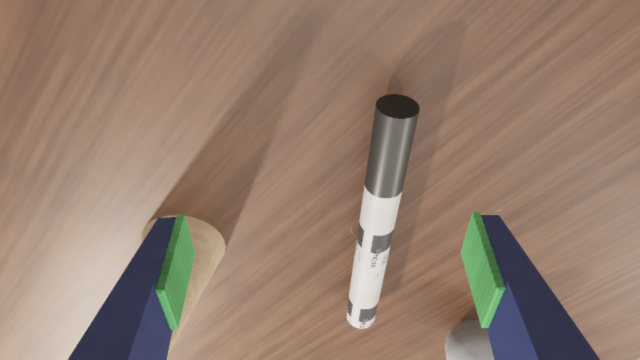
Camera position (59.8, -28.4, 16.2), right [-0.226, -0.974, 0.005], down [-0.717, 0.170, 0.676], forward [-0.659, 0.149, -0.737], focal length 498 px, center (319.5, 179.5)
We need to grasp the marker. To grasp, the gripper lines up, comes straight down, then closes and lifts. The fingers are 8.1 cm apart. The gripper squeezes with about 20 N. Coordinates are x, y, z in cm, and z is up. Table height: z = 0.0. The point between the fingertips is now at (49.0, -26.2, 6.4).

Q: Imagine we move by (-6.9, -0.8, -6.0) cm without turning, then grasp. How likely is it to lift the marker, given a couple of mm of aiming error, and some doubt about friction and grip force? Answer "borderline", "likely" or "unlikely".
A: likely

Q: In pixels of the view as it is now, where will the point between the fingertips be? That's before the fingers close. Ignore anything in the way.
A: (374, 228)

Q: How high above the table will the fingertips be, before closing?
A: 0.5 cm

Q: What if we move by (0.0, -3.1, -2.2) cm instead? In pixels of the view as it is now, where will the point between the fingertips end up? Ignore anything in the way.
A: (423, 166)

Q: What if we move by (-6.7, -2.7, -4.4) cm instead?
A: (418, 247)

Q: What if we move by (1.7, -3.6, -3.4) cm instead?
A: (428, 97)

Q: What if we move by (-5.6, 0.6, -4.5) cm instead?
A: (340, 239)
